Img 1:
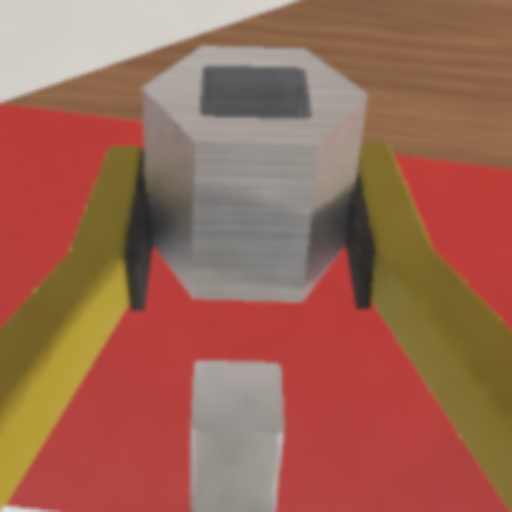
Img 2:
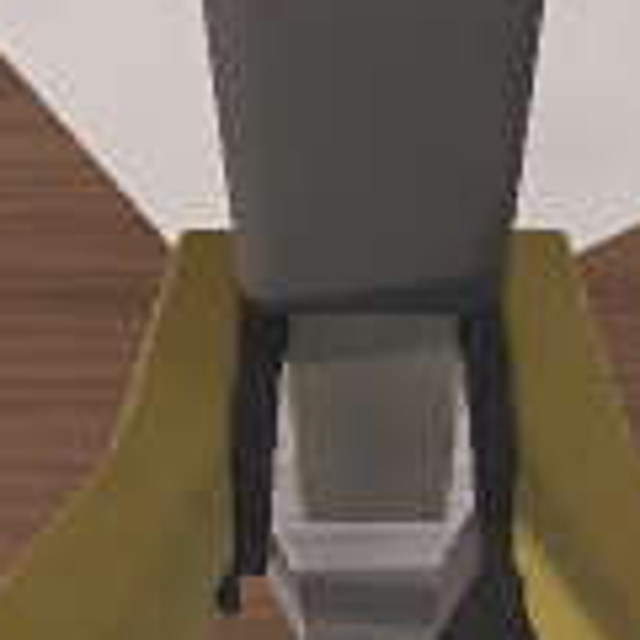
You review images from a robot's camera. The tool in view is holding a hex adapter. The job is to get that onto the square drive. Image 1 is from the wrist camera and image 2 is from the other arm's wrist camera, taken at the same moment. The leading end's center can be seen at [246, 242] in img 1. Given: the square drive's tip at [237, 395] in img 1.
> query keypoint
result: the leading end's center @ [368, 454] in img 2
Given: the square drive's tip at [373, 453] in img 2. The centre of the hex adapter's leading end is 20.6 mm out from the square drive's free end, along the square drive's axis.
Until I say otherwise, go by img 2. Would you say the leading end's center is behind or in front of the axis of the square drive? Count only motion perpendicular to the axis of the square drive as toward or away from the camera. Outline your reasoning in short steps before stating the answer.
Img 2: leading end at [368, 454], square drive at [373, 453]
Img 1: leading end at [246, 242], square drive at [237, 395]
Let g be the gap along the axis, d the offset away from img 2's camera, and s the offset to the right in img 2
s ≈ -0.4 mm
In img 2 it looks 0.2 mm out along the axis: 0.41 g - 0.91 d = 0.2
In img 1 it looks 20.3 mm out along the axis: 0.65 g + 0.76 d - 0.03 s = 20.3
Solving: g = 20.6 mm, d = 9.1 mm
So: Behind

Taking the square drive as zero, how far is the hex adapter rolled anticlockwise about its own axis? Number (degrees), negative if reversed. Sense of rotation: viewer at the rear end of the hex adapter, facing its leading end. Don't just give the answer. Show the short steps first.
Across its leading end, its midline runs from [238, 454] to [498, 454]
Matched to the square drive, that would run from [238, 454] to [498, 454]
So it's rolled about 0°
So: 0

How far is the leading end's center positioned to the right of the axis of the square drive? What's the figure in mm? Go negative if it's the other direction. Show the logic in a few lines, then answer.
Leading end at [368, 454], square drive at [373, 453]
Gap along the axis ≈ 20.6 mm
Pushed straight on, it lands at [367, 358]
Its miss has a component of 5.1 px to the left
Scale that way ≈ 11.52 px/mm
Offset = 5.1 / 11.52 = 0.4 mm
So: -0.4
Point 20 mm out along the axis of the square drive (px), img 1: [243, 291]
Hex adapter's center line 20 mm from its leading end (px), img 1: [253, 116]
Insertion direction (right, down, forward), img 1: [-0.01, 0.82, 0.58]
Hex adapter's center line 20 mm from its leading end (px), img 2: [369, 529]
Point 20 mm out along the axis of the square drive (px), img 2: [373, 539]
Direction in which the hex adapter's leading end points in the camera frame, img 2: [0.00, -0.47, -0.88]
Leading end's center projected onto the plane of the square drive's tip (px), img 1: [240, 348]
